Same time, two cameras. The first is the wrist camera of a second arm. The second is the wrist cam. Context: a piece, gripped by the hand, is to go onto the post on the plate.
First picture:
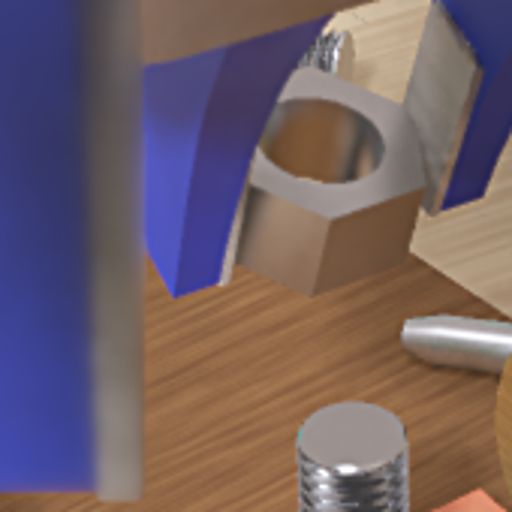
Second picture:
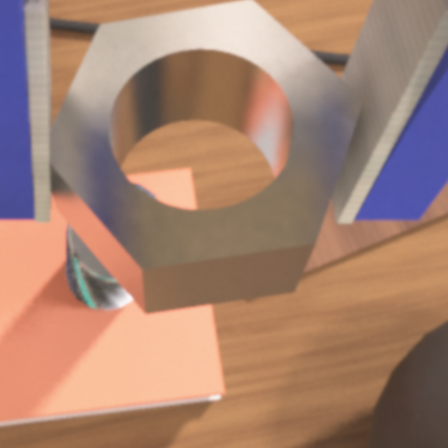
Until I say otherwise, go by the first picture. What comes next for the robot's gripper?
Tilt the piece's rear end 11° to the left and 8° further from the camera, pivoting on its lower end. Shift the piece 6 mm to the right and 1 mm further from the camera. Then guide it straight on.
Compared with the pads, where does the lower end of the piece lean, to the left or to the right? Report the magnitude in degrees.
6° left
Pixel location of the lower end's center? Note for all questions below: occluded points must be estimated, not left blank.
[301, 220]
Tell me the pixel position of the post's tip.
[352, 433]
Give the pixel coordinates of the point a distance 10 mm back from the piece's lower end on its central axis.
[315, 161]
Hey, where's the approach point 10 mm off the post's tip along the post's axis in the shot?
[351, 377]
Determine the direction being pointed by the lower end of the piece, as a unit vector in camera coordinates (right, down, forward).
[-0.13, 0.67, 0.74]
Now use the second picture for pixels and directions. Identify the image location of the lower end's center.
[195, 189]
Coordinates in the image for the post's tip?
[119, 230]
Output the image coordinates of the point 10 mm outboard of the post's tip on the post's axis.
[123, 217]
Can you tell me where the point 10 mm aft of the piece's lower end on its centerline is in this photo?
[198, 144]
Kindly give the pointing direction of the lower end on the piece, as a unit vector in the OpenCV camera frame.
[0.11, 0.40, 0.91]
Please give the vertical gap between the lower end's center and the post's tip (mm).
37
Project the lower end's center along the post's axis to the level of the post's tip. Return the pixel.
[158, 244]
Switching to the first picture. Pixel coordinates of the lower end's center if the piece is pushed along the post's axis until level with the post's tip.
[309, 438]
